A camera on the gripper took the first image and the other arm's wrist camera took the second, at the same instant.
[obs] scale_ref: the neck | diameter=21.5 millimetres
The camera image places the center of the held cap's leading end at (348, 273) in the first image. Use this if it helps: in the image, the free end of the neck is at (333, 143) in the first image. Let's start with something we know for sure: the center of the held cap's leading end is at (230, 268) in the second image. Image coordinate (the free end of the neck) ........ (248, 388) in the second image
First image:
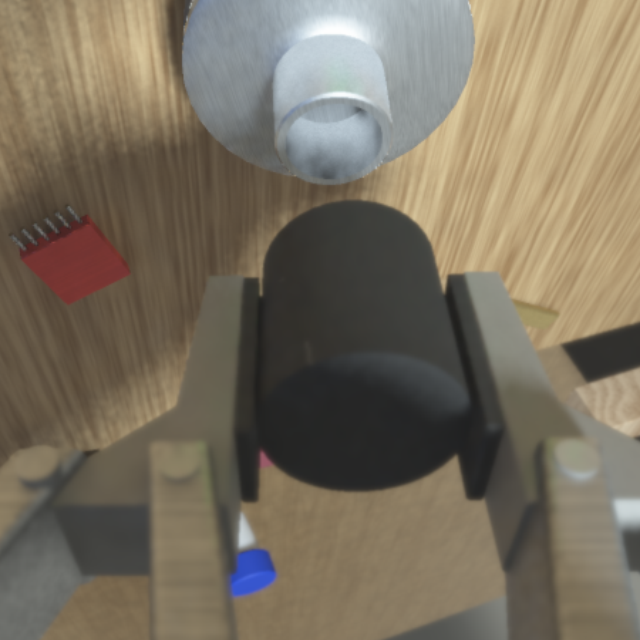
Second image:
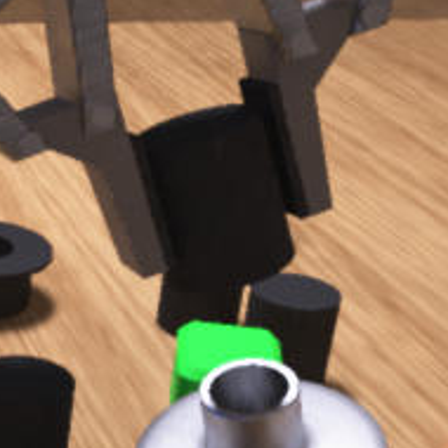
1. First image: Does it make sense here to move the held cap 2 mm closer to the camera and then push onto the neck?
Not yet. That move goes the wrong way. Swing the held cap's back end 15 degrees farther from the camera, pivoting on its leading end. Shift the held cap 2 mm farther from the camera. Then slide it straight on.
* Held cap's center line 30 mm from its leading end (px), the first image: (362, 419)
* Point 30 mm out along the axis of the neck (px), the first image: (345, 276)
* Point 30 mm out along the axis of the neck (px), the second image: (235, 277)
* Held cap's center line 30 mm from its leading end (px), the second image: (195, 135)
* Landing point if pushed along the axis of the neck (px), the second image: (244, 382)
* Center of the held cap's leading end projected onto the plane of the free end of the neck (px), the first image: (335, 134)
